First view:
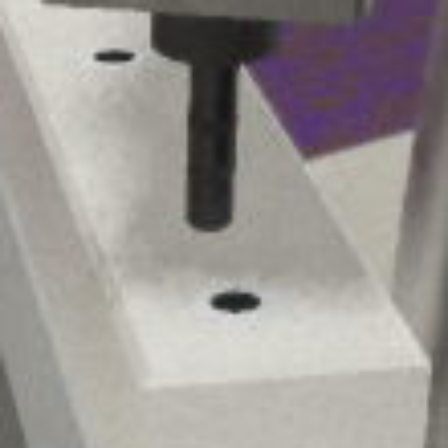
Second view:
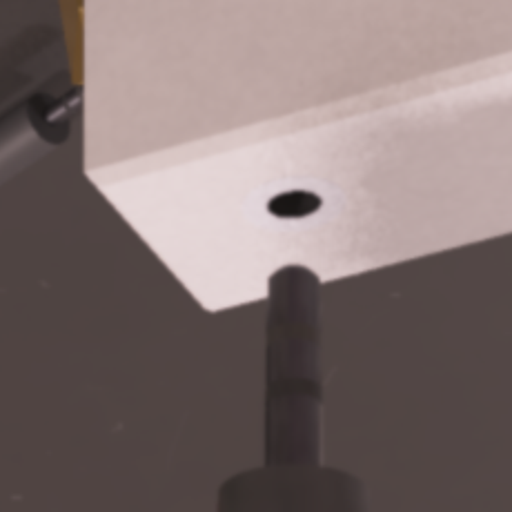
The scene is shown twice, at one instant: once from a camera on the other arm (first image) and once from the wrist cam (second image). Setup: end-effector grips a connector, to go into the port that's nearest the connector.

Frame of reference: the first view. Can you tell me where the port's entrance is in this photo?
[235, 302]
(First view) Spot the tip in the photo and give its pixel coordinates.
[208, 225]
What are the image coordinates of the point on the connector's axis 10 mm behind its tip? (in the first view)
[213, 95]
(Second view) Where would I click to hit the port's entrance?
[294, 204]
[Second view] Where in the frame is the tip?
[293, 272]
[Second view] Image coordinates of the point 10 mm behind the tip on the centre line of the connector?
[293, 427]
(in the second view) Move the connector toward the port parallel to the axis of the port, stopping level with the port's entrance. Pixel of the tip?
[286, 188]
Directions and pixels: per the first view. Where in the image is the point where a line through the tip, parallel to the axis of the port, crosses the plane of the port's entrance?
[206, 303]
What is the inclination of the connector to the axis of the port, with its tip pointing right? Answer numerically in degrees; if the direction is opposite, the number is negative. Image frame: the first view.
-0.5
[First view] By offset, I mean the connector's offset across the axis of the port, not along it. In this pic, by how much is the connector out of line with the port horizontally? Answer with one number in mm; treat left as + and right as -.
+2.1 mm
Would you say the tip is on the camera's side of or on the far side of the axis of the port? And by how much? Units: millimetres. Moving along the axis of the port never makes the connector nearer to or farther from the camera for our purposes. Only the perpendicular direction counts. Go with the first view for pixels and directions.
0.2 mm to the camera's side
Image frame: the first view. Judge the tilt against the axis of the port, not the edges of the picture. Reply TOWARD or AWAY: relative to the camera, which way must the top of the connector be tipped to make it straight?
AWAY
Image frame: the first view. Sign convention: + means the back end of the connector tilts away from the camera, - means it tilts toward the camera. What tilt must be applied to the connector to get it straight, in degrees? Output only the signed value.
+5.0
